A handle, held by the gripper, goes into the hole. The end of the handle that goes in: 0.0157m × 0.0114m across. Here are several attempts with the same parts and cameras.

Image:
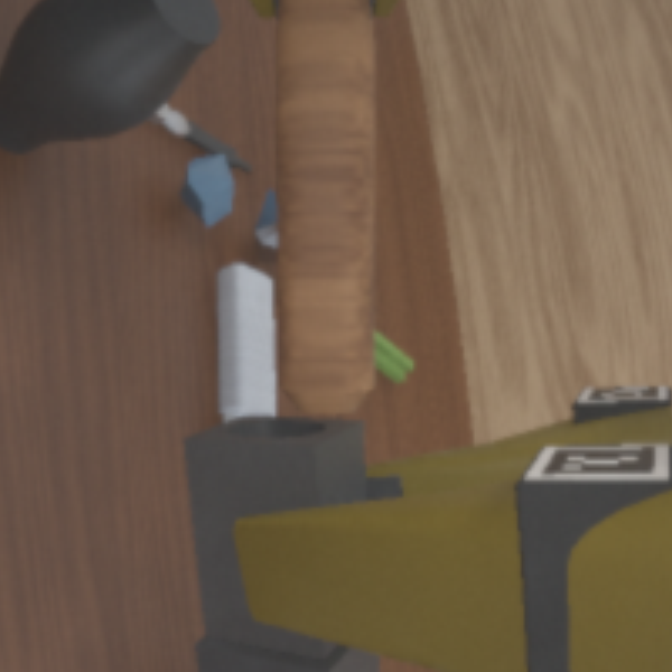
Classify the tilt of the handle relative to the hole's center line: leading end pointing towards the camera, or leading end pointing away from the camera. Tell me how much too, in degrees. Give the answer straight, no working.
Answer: away, 0.8°

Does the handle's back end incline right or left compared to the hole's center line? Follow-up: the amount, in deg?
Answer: right, 1.9°
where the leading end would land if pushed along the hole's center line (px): (327, 422)
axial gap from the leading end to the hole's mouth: 2.2 mm

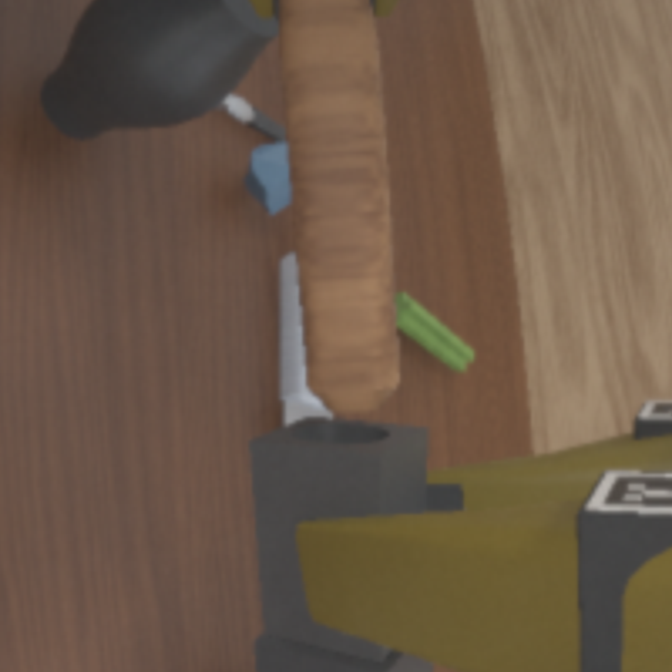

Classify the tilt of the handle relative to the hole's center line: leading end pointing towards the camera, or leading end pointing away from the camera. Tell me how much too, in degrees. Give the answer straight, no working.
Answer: away, 1.0°

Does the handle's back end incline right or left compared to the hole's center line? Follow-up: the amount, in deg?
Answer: left, 2.0°
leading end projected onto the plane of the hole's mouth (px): (354, 426)
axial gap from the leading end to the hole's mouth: 3.5 mm

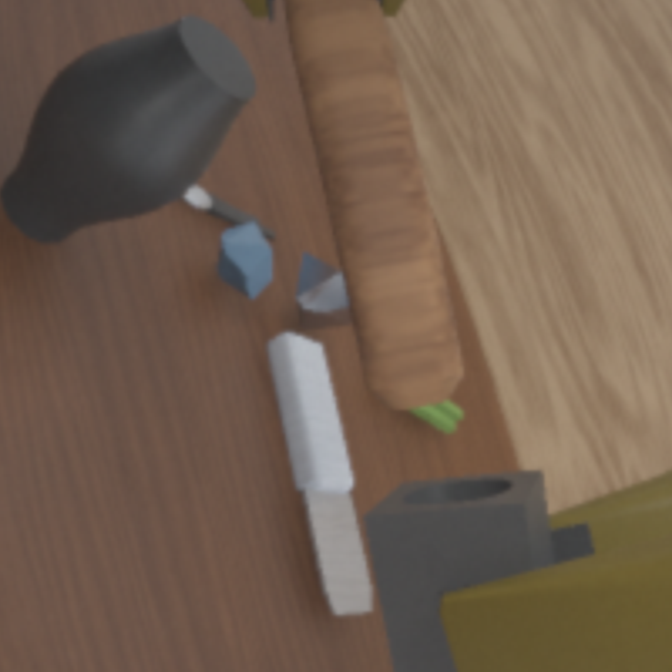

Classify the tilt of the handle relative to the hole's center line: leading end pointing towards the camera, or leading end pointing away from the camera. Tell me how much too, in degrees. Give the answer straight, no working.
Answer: 0.0°

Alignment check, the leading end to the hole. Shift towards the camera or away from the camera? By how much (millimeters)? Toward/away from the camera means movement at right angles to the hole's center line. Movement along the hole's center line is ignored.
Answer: towards, 9.8 mm

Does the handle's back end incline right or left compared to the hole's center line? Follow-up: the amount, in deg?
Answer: 0.0°
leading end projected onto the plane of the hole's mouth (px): (433, 480)
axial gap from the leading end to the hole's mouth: 12.7 mm

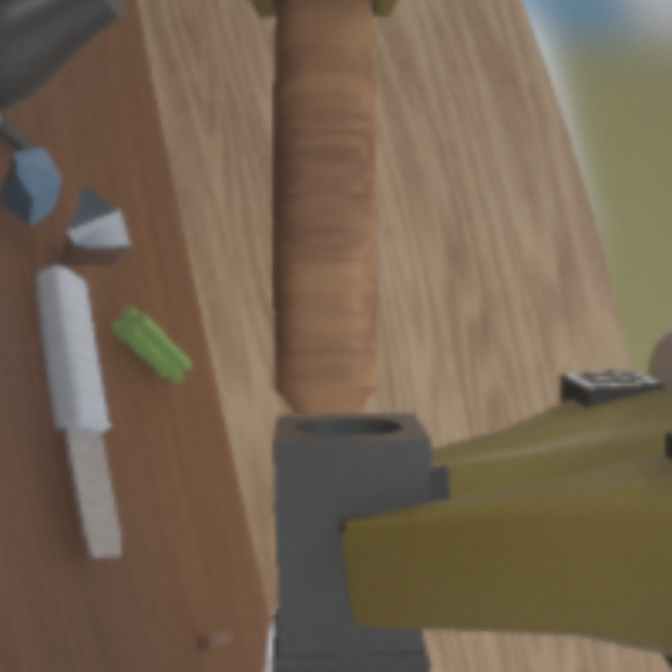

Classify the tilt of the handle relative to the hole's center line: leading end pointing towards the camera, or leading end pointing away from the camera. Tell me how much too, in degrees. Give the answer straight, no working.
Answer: towards, 9.6°

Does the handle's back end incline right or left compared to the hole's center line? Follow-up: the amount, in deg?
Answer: 0.0°
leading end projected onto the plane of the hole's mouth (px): (326, 433)
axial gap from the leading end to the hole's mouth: 3.2 mm

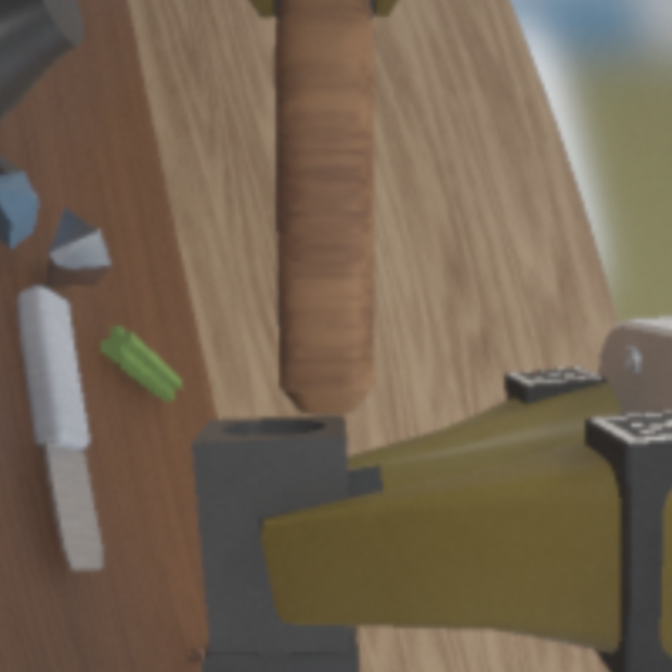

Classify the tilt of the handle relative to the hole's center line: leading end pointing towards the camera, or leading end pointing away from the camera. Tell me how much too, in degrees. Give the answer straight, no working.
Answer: away, 1.8°

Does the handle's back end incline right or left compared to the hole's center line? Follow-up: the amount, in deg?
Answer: right, 1.0°
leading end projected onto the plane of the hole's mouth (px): (327, 420)
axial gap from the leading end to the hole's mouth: 1.8 mm
